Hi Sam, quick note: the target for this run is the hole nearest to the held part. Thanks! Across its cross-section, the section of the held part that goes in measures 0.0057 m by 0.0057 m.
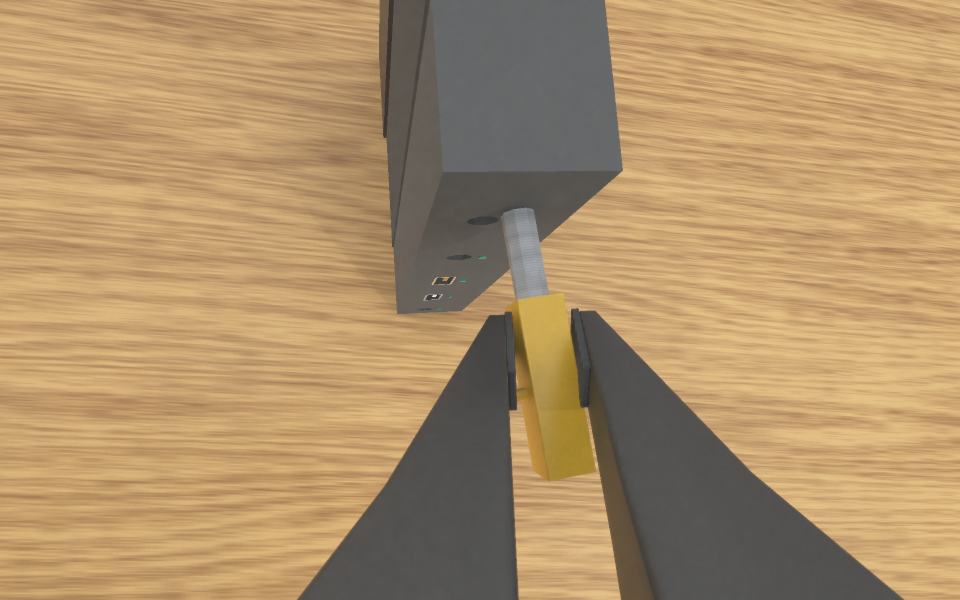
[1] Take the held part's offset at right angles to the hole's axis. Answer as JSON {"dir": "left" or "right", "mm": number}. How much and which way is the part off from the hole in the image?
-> {"dir": "right", "mm": 6.5}
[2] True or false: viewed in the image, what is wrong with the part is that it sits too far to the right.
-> True
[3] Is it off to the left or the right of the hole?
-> right
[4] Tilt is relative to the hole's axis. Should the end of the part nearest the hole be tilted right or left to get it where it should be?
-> right
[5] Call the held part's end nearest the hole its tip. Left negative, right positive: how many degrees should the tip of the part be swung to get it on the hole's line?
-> 5°
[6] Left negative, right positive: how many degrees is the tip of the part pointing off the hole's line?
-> -5°
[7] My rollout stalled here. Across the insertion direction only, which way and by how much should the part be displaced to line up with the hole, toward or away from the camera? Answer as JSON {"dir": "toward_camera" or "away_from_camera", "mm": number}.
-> {"dir": "away_from_camera", "mm": 5.4}
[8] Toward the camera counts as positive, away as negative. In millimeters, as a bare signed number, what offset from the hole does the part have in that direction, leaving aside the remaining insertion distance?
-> 5.4
